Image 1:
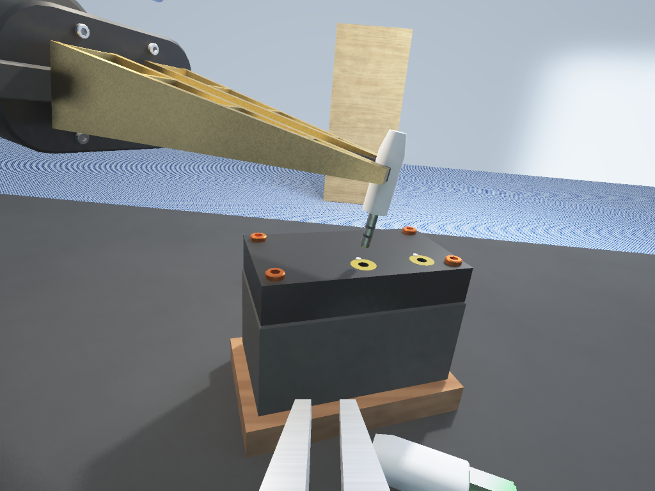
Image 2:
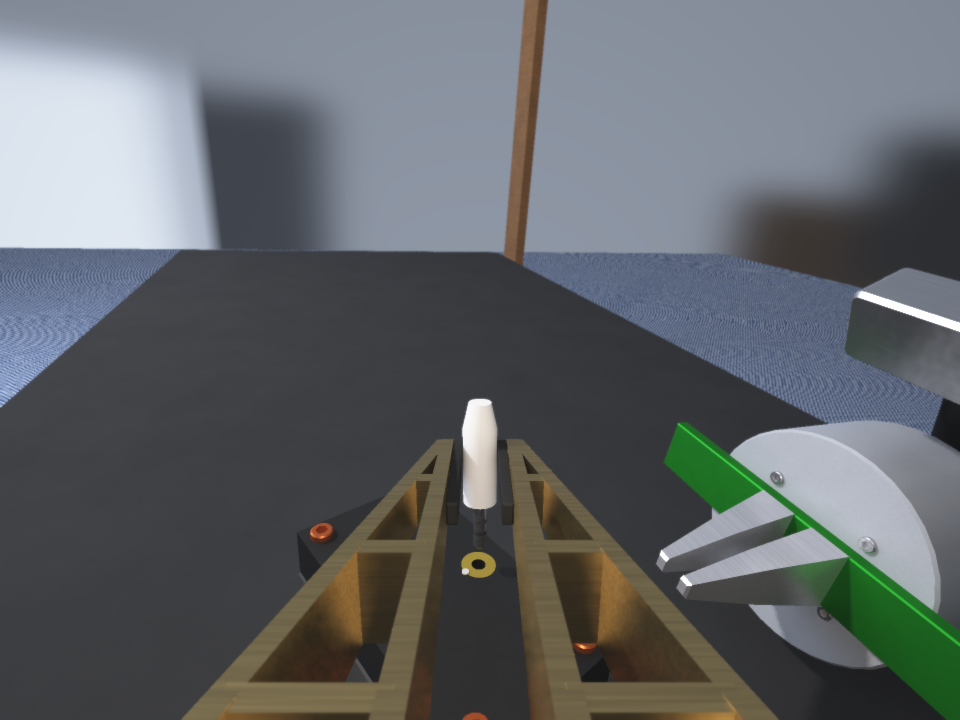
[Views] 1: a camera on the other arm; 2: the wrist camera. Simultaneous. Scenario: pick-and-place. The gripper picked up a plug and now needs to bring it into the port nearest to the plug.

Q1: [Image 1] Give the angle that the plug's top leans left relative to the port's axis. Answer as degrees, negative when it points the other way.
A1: -9
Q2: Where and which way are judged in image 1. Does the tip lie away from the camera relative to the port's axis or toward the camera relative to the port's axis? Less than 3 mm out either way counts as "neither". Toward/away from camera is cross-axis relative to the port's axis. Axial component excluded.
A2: neither
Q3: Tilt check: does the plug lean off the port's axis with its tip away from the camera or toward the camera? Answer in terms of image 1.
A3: toward
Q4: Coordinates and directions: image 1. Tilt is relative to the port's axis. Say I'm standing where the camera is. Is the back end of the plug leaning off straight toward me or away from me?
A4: Away
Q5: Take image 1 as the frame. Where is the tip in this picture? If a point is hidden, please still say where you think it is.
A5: (364, 246)
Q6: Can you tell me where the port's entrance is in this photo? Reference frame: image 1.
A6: (363, 264)
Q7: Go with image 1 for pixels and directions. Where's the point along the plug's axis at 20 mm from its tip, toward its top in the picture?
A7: (379, 195)
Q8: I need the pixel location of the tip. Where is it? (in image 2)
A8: (480, 546)
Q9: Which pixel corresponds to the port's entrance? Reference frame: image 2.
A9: (478, 564)
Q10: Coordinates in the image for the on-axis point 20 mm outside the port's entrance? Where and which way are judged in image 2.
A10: (483, 506)
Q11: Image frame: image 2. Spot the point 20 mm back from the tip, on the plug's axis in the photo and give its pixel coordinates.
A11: (480, 480)
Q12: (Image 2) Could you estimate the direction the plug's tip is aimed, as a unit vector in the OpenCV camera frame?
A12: [0.00, 0.97, 0.23]
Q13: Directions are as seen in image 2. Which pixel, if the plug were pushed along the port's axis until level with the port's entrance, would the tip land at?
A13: (478, 565)
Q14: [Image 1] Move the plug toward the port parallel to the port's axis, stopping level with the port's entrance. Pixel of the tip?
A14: (362, 264)
